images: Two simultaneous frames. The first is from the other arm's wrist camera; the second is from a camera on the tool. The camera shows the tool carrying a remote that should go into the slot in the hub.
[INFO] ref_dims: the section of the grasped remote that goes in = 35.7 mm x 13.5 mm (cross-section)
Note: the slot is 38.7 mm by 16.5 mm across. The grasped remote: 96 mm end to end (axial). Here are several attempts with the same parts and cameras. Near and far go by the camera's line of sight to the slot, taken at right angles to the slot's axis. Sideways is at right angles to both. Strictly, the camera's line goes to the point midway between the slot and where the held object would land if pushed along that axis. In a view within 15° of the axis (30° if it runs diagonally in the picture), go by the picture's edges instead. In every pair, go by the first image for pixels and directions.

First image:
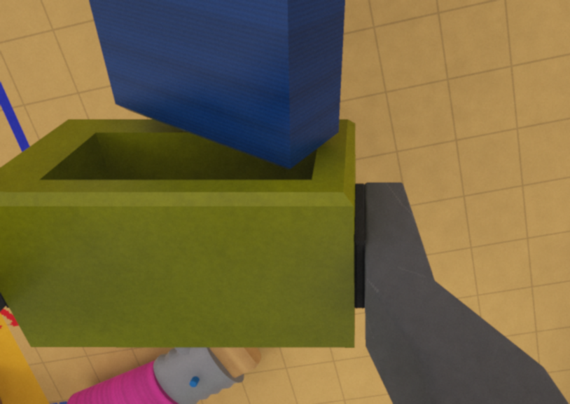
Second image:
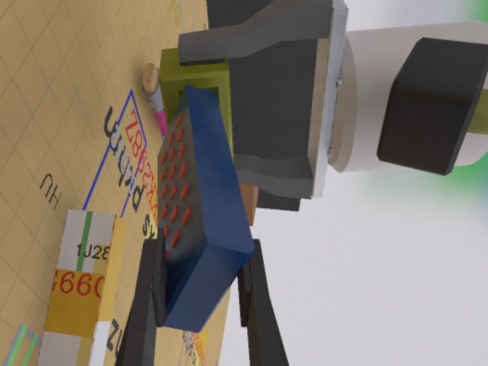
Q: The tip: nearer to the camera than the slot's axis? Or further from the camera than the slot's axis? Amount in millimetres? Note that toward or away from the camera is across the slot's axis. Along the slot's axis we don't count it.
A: further, 5.5 mm
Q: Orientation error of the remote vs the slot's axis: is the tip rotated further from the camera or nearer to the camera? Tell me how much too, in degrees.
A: further, 5°
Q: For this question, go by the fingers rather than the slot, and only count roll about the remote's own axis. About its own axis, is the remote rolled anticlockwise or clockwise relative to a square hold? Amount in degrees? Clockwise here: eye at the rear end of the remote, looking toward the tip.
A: clockwise, 22°
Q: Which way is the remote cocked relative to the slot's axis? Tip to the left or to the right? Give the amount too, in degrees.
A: left, 3°
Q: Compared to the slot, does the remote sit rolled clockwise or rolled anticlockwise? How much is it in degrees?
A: clockwise, 28°
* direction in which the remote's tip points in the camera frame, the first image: [-0.07, 0.81, 0.59]

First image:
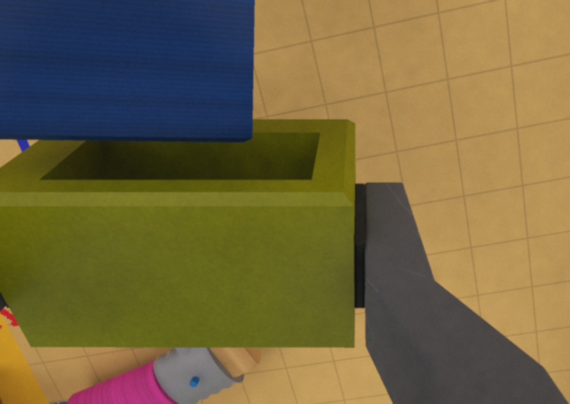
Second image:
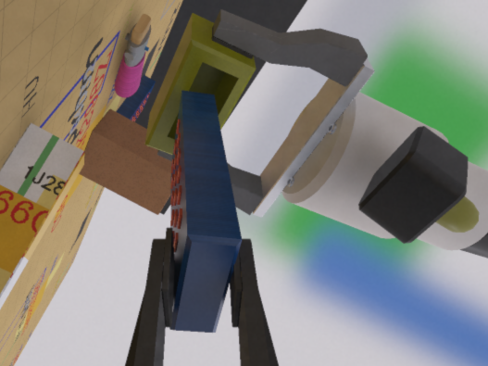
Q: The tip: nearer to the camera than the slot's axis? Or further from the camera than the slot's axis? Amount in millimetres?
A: further, 4.3 mm
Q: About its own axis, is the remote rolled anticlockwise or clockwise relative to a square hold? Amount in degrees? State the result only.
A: clockwise, 9°
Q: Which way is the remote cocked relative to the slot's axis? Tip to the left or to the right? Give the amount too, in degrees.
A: left, 7°
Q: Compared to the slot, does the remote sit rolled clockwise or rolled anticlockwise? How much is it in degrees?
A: anticlockwise, 15°
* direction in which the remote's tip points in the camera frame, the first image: [-0.14, 0.84, 0.52]

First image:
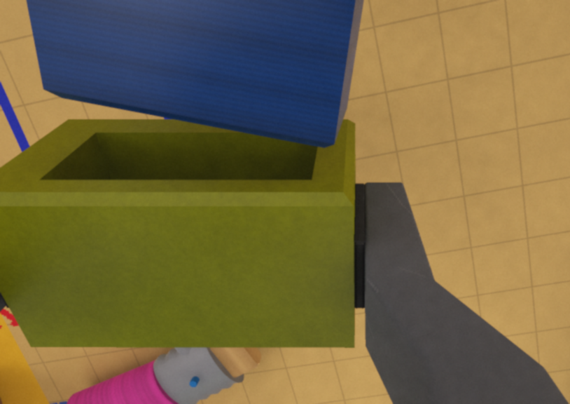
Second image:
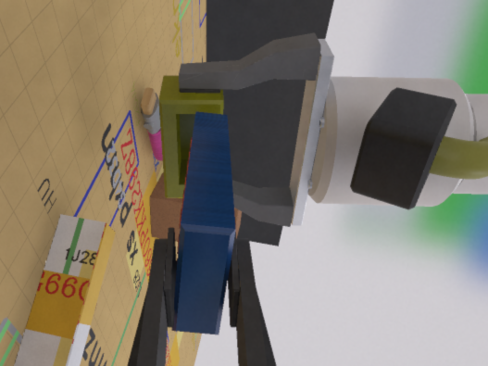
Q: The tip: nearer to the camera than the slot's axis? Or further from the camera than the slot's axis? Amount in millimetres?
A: nearer, 7.7 mm
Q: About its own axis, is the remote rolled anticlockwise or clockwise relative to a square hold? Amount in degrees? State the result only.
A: clockwise, 6°
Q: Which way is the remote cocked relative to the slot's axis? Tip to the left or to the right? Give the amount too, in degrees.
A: left, 9°
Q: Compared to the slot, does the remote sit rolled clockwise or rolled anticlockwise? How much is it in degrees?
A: clockwise, 5°
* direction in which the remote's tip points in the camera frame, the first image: [-0.16, 0.85, 0.51]

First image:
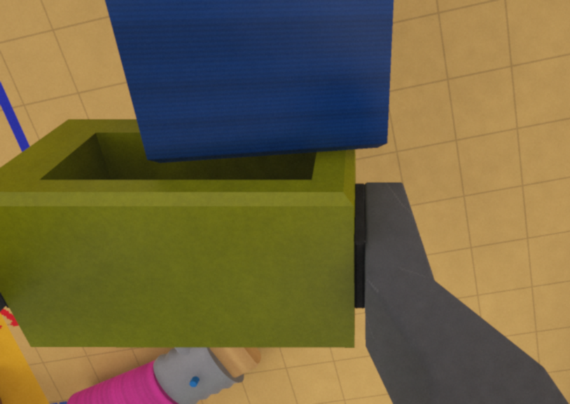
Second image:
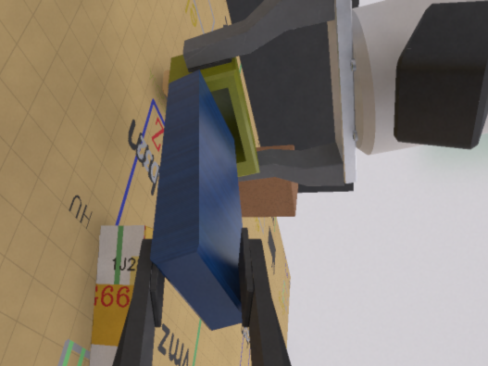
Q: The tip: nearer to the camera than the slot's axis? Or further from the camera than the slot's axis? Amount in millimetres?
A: further, 0.9 mm
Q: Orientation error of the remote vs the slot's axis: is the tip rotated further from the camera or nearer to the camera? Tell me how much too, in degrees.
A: 0°
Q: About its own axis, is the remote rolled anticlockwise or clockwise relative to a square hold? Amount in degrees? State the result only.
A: anticlockwise, 25°
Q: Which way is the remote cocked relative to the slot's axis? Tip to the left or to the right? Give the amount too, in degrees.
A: 0°
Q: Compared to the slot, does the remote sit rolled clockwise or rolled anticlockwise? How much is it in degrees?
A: anticlockwise, 10°
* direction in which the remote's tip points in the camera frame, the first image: [-0.01, 0.84, 0.54]

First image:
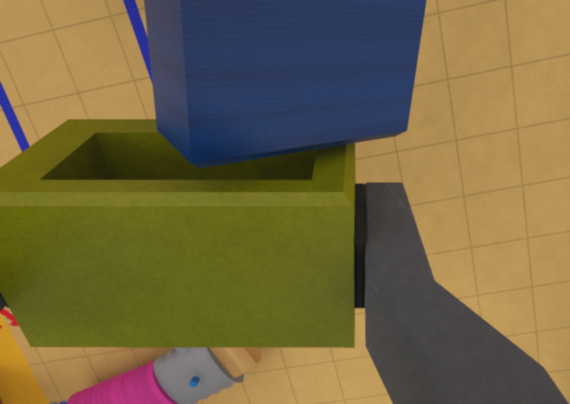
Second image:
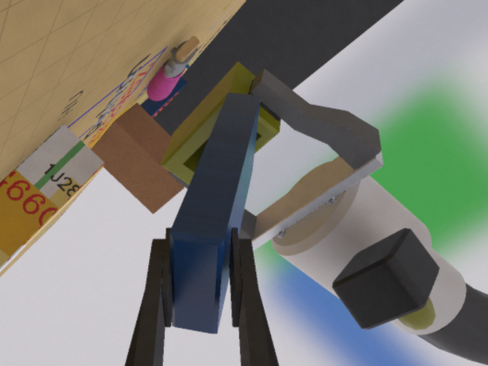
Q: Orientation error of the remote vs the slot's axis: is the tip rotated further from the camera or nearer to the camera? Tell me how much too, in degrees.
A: nearer, 4°
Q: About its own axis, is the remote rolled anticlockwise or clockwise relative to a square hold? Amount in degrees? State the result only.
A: clockwise, 1°
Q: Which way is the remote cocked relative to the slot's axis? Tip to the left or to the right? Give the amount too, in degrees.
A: left, 7°
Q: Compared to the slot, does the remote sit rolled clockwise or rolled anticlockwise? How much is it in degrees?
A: anticlockwise, 37°
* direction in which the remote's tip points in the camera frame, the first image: [-0.10, 0.89, 0.44]
